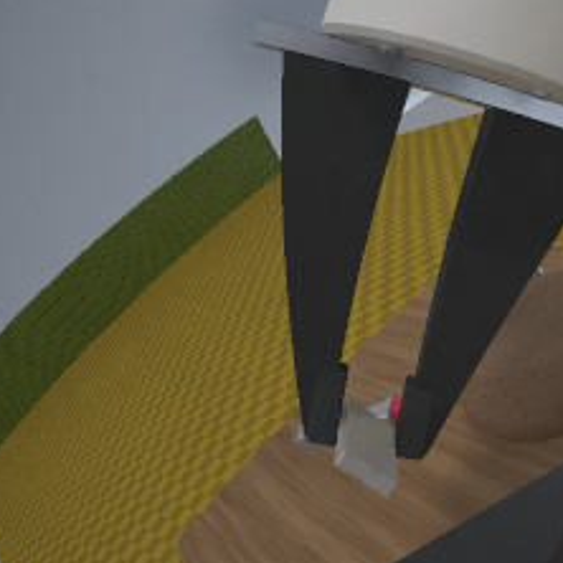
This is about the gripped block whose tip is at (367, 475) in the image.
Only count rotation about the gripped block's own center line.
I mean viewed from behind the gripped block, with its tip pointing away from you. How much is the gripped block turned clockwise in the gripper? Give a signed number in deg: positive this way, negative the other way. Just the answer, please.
-26

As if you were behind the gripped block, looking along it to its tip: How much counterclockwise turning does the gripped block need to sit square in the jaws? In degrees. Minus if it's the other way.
-26
